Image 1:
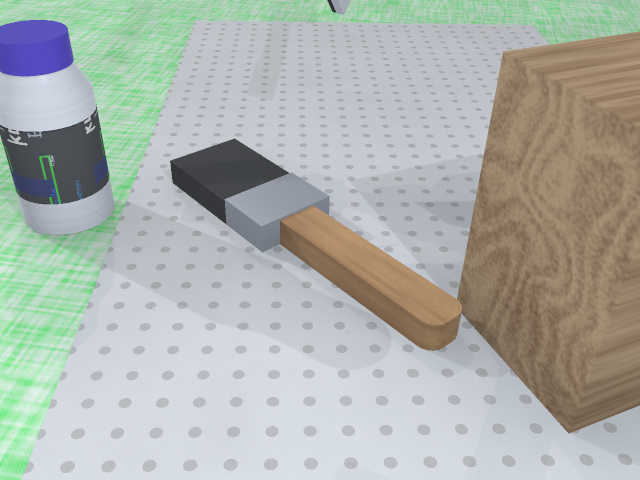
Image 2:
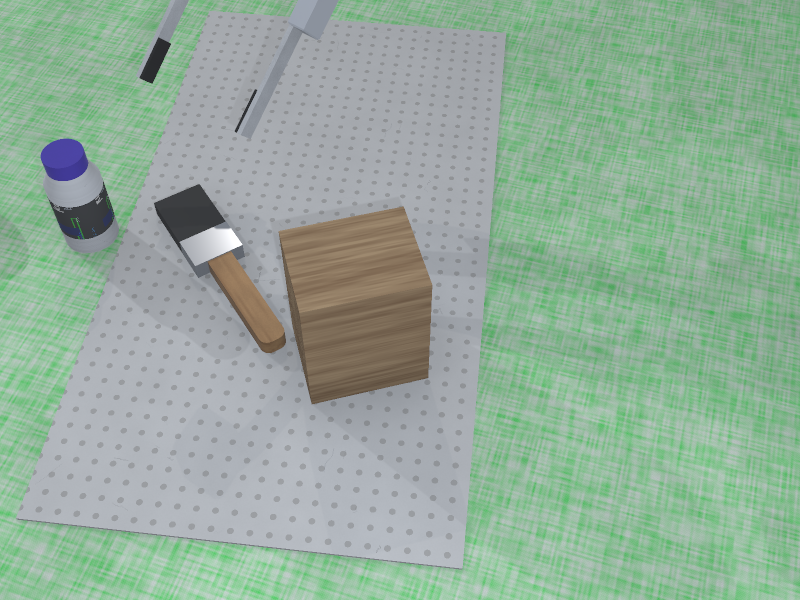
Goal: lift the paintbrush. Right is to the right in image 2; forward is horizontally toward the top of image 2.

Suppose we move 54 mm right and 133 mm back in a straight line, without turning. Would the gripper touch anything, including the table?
Yes
